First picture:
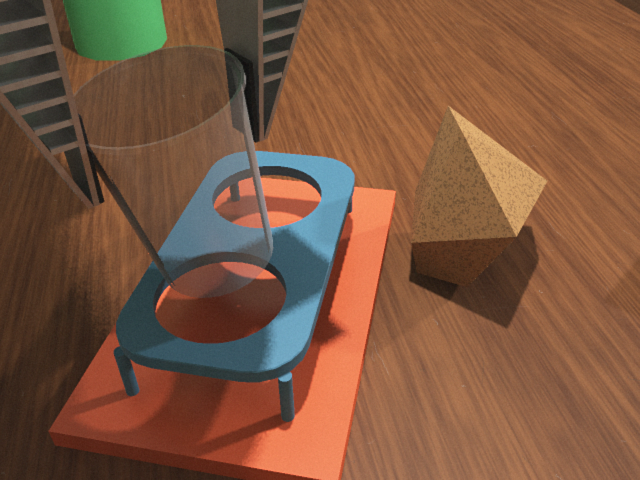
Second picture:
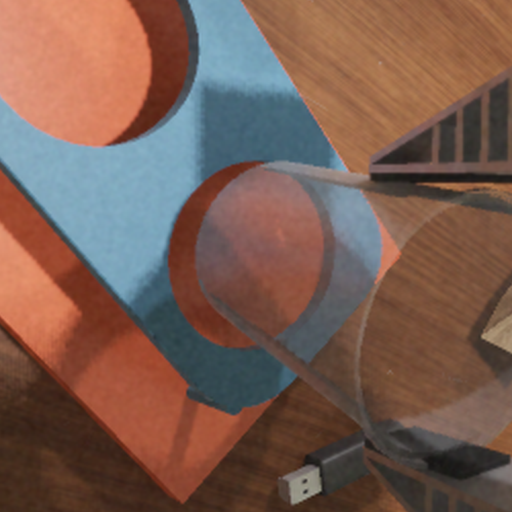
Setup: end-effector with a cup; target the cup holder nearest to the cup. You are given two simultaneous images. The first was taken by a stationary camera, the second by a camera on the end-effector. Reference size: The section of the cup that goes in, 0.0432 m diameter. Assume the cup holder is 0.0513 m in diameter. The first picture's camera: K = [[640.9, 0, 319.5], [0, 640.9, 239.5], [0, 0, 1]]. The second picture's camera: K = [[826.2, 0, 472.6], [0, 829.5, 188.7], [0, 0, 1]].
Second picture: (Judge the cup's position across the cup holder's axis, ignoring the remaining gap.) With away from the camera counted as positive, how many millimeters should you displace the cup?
5.1 mm
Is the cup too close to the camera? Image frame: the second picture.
Yes.
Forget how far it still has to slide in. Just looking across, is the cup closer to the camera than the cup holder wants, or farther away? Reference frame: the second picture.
closer
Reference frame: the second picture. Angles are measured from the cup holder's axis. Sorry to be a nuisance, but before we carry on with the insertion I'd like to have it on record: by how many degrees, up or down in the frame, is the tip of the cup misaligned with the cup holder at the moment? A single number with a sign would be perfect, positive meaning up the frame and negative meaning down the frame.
+10°
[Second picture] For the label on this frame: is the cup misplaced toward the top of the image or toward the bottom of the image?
Top
